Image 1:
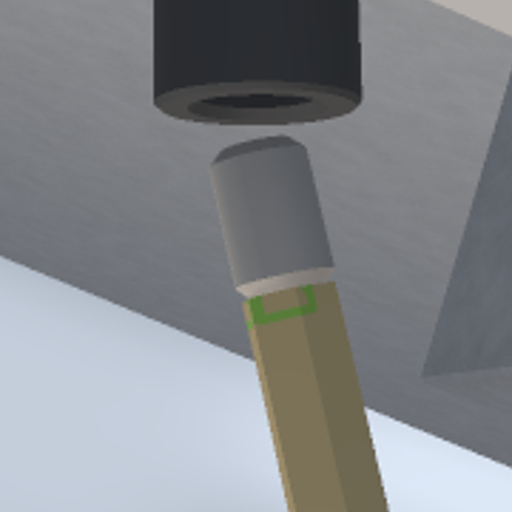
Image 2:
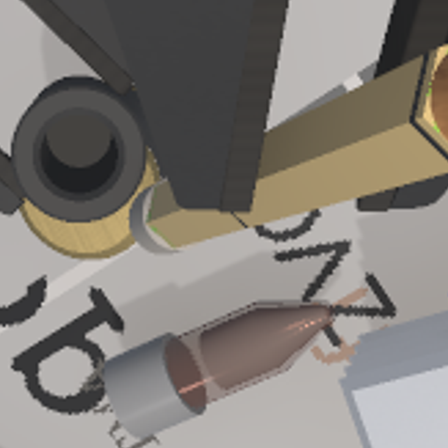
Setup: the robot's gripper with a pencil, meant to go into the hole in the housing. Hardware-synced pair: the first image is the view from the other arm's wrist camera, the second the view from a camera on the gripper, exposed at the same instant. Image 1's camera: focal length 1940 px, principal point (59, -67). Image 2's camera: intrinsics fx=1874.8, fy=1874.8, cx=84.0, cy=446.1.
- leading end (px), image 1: (254, 145)
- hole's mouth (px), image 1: (257, 108)
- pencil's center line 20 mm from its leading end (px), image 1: (318, 423)
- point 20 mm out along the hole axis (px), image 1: (263, 413)
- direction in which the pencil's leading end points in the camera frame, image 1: [-0.19, -0.94, 0.28]
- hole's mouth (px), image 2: (78, 154)
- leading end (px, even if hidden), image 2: (161, 219)
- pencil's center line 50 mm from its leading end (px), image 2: (276, 176)
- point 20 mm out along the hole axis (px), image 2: (78, 167)
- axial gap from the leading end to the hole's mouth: 1 mm
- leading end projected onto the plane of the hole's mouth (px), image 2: (161, 219)
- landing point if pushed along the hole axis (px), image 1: (254, 135)
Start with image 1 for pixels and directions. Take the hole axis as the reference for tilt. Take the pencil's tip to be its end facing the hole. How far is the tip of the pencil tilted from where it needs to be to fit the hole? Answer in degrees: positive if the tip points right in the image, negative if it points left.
-12°
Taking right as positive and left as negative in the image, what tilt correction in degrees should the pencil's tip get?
12°
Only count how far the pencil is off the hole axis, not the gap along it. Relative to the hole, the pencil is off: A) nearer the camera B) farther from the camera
B
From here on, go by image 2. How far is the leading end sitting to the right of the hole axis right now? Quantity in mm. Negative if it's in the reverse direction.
8
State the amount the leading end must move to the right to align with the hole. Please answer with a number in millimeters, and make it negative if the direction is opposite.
-8
